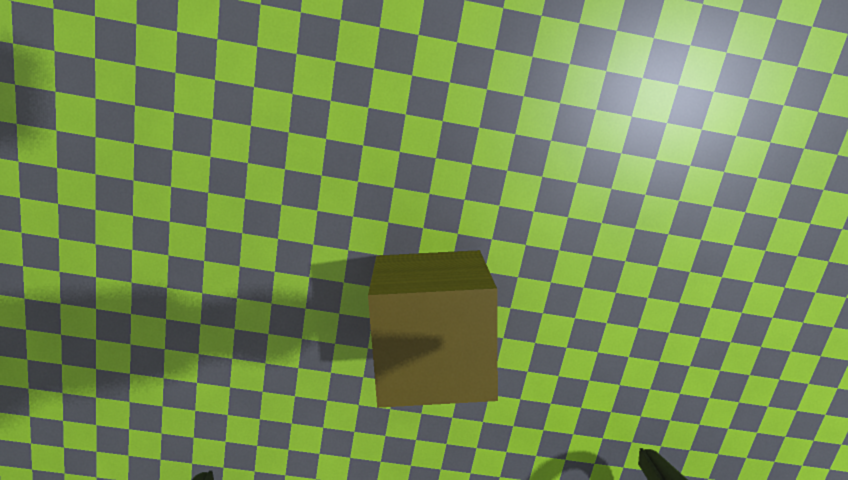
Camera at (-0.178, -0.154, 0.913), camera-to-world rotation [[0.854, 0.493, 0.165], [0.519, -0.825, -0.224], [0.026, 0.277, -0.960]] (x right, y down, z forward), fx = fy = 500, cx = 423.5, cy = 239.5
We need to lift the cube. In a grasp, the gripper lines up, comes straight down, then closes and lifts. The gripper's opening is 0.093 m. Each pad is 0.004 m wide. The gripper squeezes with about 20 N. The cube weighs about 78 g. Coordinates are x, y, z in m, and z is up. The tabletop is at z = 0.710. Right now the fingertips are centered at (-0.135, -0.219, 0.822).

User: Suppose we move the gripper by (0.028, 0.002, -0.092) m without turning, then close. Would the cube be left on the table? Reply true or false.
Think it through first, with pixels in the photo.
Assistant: Open fingertips: (367, 335) and (596, 324)
Their height above the table: 0.019 m
Way in: clear.
The fingers overlap it by 0.025 m from their tips.
Width at the pads: 0.044 m
Once gripped, the pads press on it about 5° from head-on.
Weight: about 78 g
Center of mass: (432, 322), 0.006 m horizontally from the middle of where it's gripped
The pads can hold that.
Answer: false

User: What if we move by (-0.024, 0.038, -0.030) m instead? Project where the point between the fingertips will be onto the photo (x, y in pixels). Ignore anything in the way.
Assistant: (420, 232)

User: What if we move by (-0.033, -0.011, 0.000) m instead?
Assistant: (267, 440)
